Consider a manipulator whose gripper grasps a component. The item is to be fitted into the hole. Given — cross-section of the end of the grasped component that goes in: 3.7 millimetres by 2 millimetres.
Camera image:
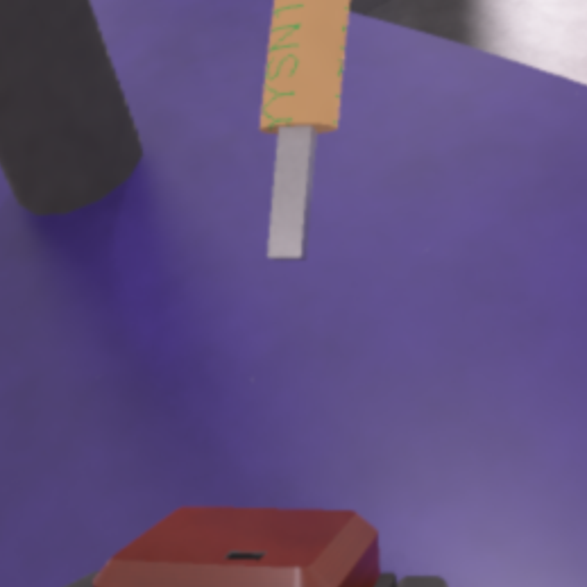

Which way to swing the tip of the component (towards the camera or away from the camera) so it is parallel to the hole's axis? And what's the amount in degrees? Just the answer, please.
Away, 13°
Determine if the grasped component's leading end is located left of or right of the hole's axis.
Right
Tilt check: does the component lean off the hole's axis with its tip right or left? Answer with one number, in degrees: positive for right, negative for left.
-7
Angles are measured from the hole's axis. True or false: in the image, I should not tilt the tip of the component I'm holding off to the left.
True
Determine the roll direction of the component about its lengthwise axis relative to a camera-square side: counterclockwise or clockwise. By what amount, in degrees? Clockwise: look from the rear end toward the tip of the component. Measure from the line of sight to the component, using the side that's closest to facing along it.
Hard to tell from this view: probably between 45° clockwise and 14° clockwise. A closer look or another angle would help.
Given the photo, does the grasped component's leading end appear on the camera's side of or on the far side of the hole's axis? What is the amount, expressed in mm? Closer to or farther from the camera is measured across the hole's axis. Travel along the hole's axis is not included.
Far side, 7 mm
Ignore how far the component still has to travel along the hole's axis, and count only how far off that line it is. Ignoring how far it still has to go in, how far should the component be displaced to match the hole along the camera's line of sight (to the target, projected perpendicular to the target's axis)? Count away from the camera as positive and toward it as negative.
-7 mm
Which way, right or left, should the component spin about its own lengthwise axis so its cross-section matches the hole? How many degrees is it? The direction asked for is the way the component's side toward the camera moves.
Hard to tell from this view: somewhere between 23° left and 8° right. I'd look again from closer, or from another side.
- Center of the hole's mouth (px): x=244, y=555
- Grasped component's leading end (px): x=287, y=258
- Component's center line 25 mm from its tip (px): x=307, y=41
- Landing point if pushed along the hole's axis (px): x=302, y=529
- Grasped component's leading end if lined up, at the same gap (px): x=223, y=265
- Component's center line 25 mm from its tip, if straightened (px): x=282, y=26
